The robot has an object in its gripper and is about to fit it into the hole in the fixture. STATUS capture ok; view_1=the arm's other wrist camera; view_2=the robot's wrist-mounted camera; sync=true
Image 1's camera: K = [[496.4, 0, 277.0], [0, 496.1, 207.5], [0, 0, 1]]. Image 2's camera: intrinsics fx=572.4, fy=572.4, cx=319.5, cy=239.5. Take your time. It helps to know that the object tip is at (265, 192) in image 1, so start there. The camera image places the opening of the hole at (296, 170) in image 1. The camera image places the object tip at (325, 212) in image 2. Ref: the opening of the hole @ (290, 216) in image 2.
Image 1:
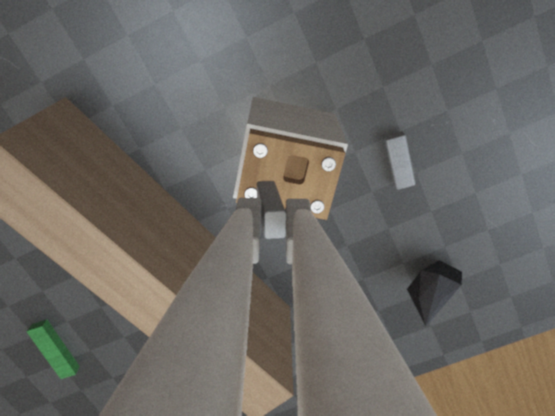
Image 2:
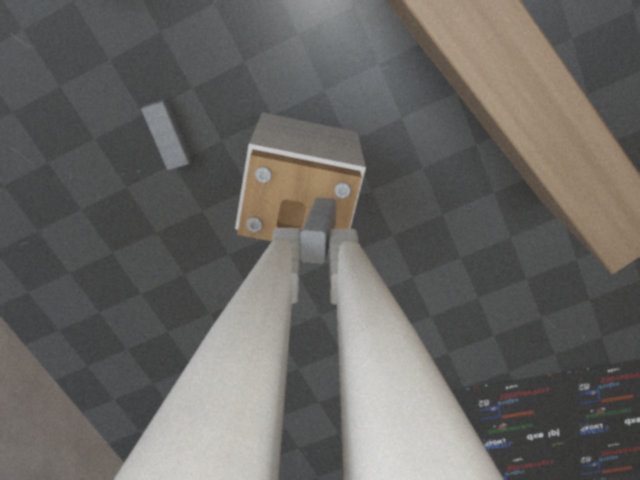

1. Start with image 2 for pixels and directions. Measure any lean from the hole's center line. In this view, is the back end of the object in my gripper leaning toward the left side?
Yes
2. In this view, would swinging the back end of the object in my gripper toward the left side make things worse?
Yes
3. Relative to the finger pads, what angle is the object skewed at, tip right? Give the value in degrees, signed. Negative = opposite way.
8
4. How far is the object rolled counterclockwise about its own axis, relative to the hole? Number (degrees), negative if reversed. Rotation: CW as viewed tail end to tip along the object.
11
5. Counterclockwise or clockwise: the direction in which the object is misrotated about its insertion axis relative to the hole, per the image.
counterclockwise
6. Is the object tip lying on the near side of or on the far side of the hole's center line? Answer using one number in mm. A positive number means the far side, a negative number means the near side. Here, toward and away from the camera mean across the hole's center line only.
-6.3
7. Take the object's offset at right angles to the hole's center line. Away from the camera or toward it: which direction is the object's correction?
Away from the camera.
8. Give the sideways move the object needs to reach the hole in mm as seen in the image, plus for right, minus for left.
-11.5 mm
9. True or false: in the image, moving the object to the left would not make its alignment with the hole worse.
True
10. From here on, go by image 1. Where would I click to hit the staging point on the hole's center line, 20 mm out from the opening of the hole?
(297, 189)
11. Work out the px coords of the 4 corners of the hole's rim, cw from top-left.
(288, 154), (310, 158), (303, 185), (282, 181)
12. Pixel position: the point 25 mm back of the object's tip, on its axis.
(274, 221)
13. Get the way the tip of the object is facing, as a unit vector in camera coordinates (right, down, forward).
[-0.14, -0.42, 0.90]
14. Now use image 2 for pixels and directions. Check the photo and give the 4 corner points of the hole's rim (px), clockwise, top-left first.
(281, 198), (306, 203), (300, 233), (275, 228)
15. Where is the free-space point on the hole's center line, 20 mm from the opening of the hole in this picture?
(288, 240)
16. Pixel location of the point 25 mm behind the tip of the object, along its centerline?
(314, 244)
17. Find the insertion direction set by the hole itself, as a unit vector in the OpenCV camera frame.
[0.00, -0.42, 0.91]
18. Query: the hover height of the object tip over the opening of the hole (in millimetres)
10.0 mm
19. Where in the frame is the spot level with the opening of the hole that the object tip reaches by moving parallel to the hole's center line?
(324, 201)
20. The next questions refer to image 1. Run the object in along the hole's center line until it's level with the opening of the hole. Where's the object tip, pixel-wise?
(266, 183)
